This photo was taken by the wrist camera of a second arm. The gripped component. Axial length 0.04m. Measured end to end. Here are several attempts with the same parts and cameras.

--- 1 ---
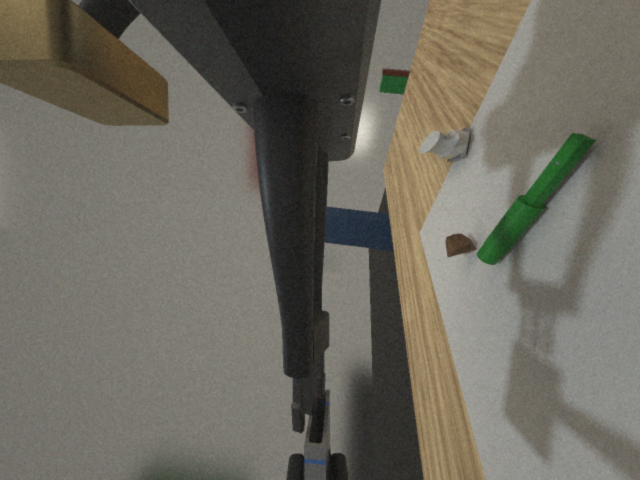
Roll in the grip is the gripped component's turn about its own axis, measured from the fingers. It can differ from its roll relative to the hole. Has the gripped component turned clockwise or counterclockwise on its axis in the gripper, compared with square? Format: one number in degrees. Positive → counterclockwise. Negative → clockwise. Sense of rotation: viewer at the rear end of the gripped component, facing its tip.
-18

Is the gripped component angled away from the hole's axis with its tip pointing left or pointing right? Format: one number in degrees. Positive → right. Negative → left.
-1

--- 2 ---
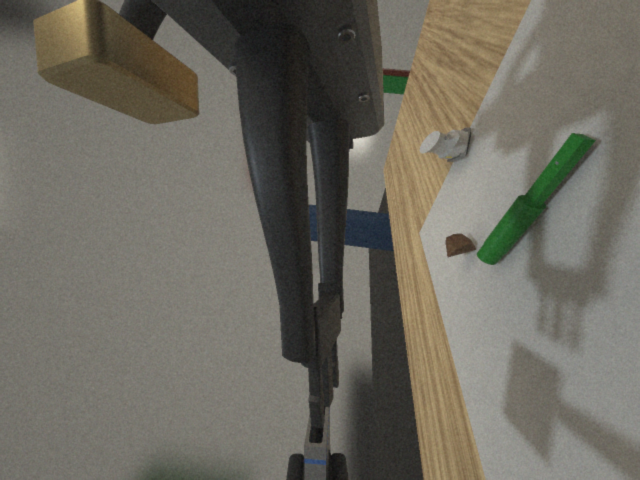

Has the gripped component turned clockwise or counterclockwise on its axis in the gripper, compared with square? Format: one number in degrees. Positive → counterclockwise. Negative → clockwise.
0

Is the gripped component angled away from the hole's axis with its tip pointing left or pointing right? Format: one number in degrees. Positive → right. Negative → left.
2

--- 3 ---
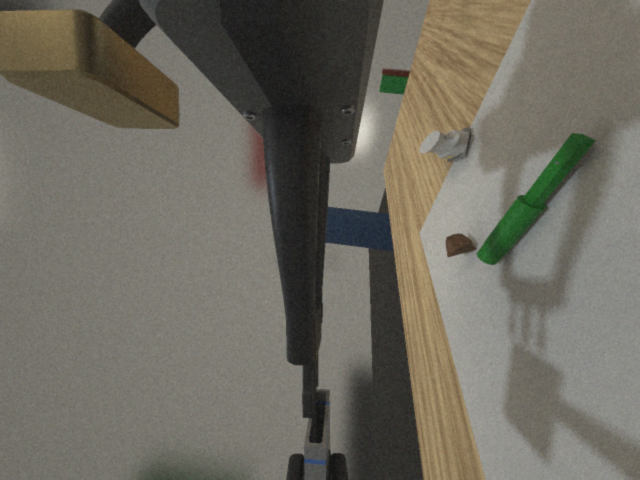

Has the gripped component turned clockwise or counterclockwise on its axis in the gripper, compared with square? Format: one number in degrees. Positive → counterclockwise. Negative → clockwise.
0

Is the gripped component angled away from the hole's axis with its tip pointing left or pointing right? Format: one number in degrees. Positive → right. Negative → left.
-1

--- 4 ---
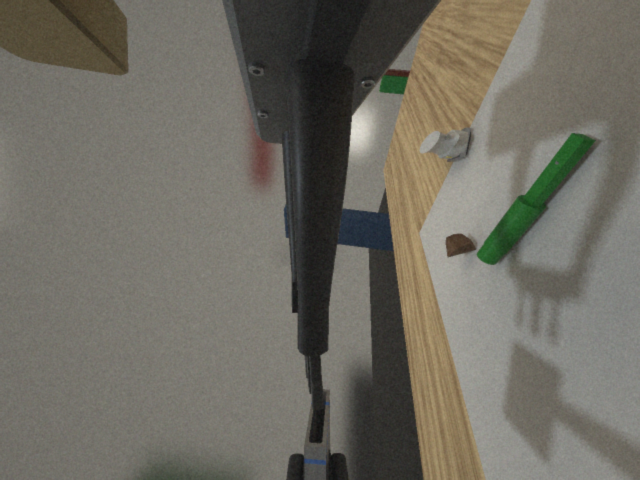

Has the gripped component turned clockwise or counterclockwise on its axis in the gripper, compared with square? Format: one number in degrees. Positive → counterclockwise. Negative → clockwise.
0

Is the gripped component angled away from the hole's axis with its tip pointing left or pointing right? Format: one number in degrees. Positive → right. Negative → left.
3

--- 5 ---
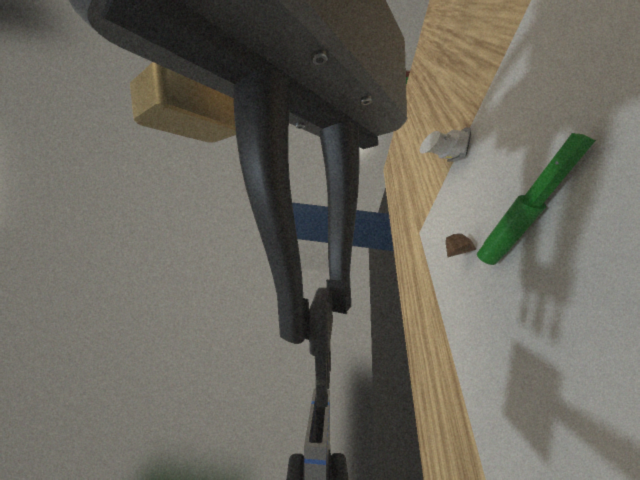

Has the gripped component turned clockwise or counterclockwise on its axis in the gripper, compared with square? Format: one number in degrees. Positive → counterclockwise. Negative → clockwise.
29

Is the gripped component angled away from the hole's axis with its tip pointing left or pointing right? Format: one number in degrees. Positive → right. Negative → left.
1

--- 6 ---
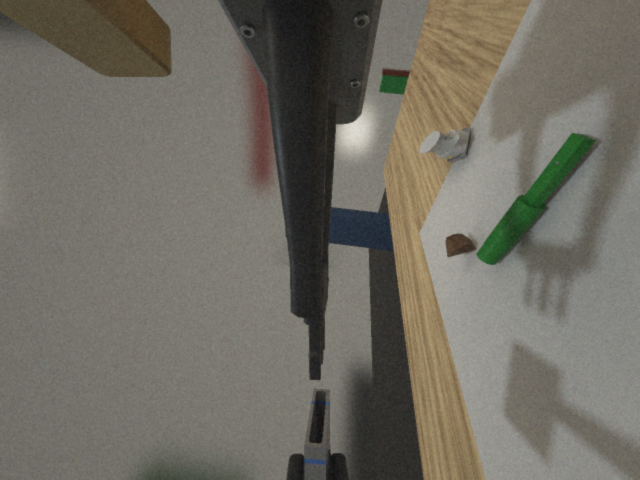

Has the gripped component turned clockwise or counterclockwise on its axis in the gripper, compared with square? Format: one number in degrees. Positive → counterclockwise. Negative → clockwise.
0

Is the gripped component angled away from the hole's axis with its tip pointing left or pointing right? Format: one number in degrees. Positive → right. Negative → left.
0

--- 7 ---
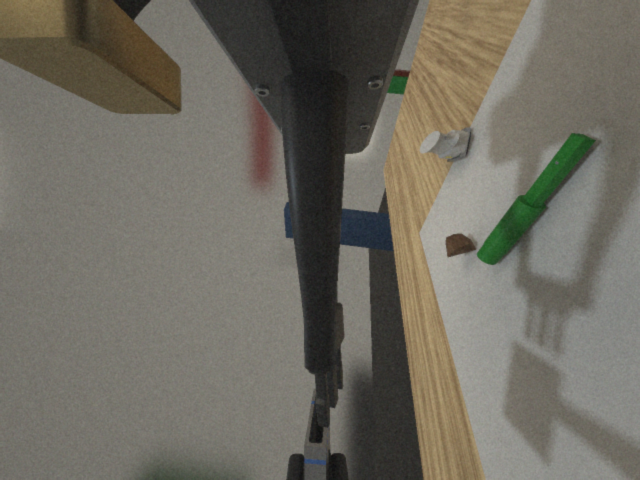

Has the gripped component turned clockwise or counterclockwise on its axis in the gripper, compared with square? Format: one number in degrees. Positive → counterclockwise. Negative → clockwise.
-14

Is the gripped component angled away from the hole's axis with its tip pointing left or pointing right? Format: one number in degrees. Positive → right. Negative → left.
3

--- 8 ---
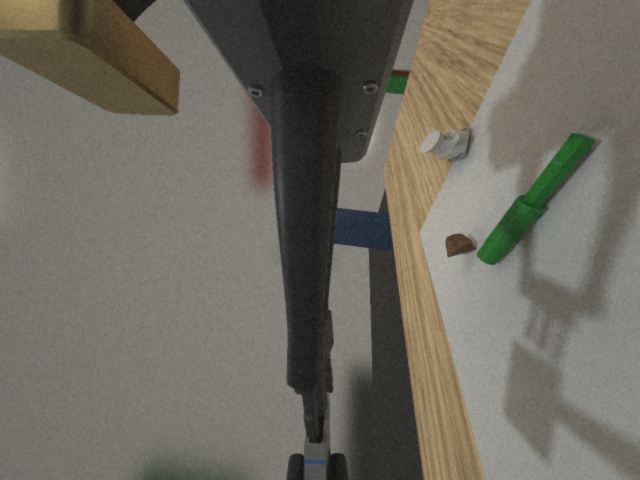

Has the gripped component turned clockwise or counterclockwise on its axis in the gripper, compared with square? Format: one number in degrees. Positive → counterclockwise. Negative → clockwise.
-14

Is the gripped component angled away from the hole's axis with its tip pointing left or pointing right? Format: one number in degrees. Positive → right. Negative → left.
4
